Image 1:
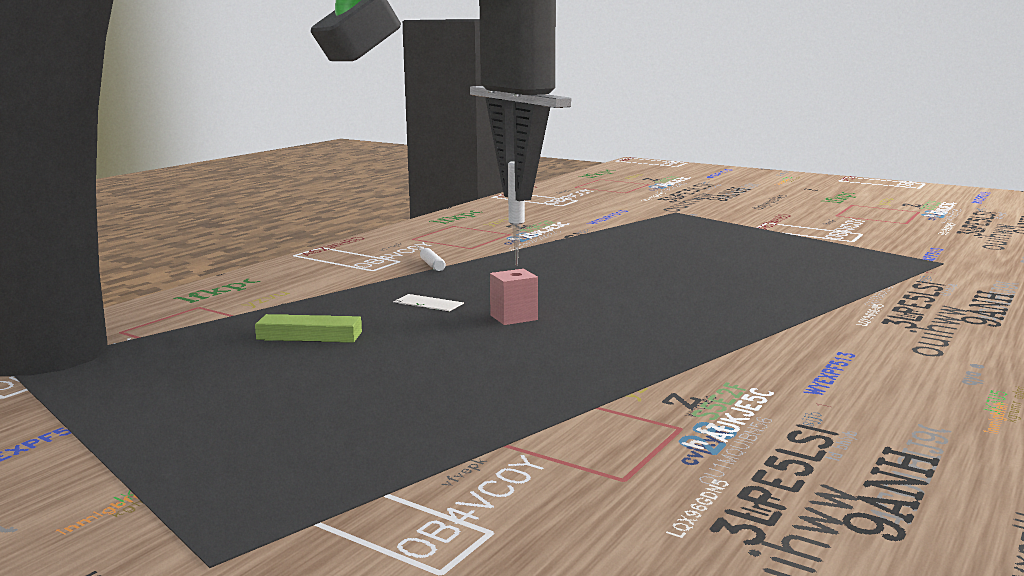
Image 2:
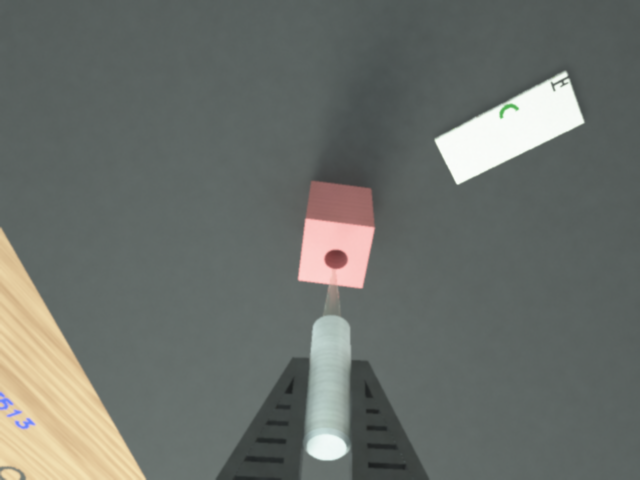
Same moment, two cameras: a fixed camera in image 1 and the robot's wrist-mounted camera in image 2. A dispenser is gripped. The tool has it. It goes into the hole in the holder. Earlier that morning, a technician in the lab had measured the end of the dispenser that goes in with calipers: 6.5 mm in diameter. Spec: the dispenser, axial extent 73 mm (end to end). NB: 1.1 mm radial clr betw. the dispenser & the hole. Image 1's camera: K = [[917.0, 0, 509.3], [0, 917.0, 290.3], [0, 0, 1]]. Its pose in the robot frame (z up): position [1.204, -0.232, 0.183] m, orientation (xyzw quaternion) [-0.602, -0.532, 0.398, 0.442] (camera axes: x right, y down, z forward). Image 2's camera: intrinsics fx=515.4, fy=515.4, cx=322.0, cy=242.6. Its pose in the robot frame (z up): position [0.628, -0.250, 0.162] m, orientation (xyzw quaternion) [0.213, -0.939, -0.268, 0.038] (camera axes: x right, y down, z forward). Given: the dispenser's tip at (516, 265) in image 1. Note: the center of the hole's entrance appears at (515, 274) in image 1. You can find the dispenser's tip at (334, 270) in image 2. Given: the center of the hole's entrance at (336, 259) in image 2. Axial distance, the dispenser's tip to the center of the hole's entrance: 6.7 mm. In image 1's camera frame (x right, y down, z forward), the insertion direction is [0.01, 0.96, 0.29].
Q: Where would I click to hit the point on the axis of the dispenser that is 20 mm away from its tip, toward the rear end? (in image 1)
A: (516, 237)
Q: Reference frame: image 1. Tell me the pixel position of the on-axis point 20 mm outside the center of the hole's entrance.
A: (515, 246)
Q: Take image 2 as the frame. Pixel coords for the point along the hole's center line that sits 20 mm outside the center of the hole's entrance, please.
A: (334, 292)
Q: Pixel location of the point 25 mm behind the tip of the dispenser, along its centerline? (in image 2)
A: (332, 315)
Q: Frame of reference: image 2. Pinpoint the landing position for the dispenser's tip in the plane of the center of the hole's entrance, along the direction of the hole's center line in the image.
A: (334, 260)
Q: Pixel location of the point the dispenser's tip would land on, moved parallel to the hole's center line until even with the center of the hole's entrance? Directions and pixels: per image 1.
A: (516, 274)
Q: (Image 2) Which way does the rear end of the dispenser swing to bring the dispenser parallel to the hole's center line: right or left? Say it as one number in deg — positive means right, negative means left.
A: 0
